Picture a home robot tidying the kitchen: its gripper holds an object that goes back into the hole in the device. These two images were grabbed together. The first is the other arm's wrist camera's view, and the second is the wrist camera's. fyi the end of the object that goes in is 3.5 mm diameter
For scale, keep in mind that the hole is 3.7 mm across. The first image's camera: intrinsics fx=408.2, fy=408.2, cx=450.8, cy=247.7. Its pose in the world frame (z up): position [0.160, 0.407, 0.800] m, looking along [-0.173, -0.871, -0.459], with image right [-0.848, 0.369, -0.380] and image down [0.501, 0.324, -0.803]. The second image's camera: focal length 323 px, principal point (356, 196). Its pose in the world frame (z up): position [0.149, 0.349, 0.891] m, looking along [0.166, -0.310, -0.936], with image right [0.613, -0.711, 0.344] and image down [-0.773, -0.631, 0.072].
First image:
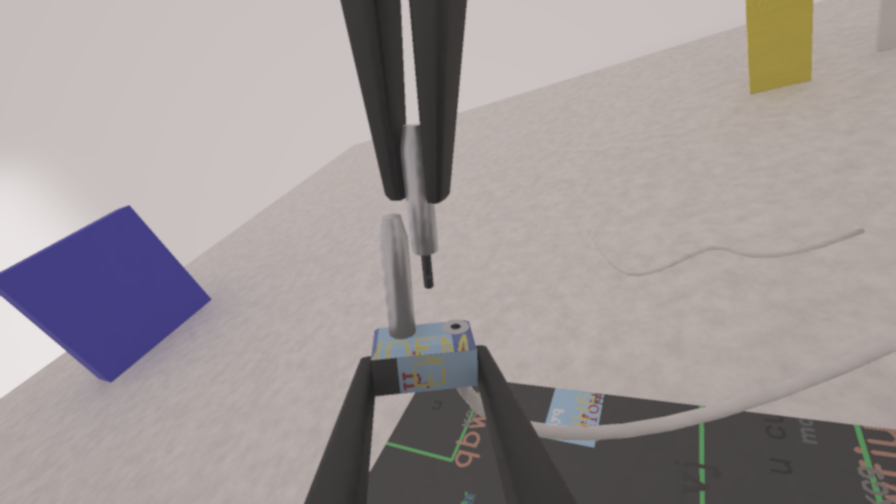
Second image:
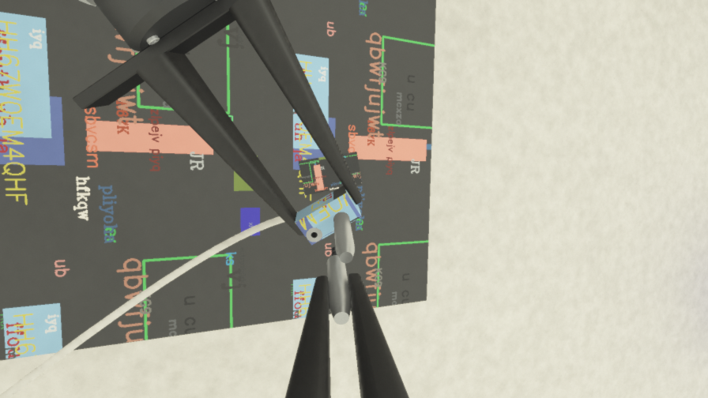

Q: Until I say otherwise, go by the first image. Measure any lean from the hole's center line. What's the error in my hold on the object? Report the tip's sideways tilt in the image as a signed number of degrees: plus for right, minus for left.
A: 2°
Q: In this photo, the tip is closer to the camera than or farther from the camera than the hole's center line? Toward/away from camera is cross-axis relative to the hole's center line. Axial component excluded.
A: farther
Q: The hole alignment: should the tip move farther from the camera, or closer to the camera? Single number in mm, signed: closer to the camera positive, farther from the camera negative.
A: 7.8
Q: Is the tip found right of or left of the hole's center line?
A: left
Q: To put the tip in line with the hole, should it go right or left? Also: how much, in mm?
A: 8.3 mm right
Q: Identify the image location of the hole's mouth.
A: (455, 326)
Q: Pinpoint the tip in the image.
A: (429, 287)
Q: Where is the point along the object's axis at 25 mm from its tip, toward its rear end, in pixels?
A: (422, 218)
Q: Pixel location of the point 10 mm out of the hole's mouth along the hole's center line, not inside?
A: (454, 300)
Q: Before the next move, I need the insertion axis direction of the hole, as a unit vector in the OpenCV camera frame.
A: [0.04, 0.93, 0.36]
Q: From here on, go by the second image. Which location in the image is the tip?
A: (334, 249)
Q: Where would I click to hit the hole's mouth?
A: (314, 234)
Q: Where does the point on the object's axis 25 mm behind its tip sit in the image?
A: (337, 275)
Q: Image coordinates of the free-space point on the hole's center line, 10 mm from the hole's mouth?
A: (313, 243)
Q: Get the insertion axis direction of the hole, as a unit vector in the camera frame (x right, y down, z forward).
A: [-0.09, -0.35, 0.93]
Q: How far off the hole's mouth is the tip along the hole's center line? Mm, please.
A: 11.4 mm
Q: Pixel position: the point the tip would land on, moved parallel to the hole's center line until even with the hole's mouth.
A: (333, 239)
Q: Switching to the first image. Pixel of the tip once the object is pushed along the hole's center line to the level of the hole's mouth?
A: (431, 316)
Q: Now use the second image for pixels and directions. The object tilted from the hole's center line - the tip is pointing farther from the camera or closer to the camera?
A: farther
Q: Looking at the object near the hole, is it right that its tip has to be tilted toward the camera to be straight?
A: Yes
